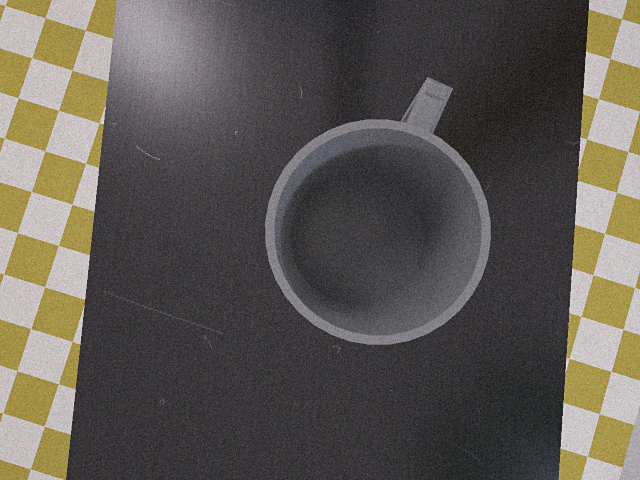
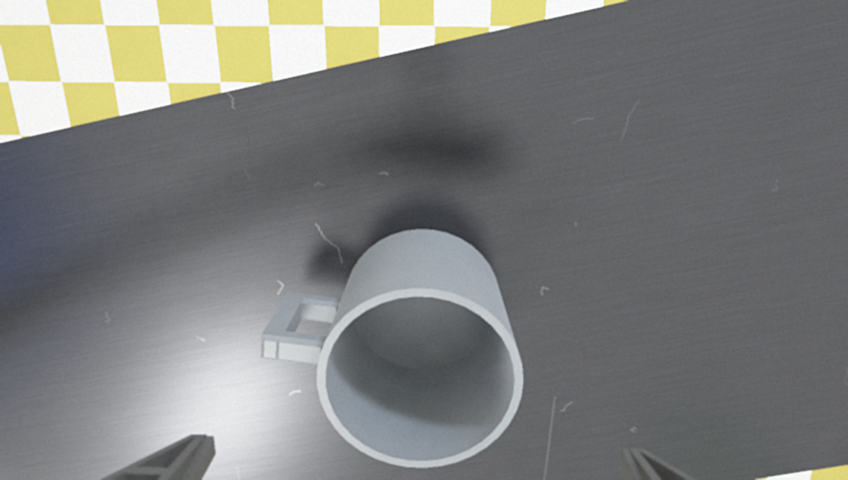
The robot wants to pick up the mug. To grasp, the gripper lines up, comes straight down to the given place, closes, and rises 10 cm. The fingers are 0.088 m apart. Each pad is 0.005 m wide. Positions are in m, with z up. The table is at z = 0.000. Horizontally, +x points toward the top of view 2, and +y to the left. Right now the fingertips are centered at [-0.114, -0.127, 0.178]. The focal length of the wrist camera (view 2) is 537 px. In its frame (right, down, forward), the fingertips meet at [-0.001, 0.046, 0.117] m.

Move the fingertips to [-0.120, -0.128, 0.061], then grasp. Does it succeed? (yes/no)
no

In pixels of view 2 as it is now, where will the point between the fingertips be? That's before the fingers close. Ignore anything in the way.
[425, 276]
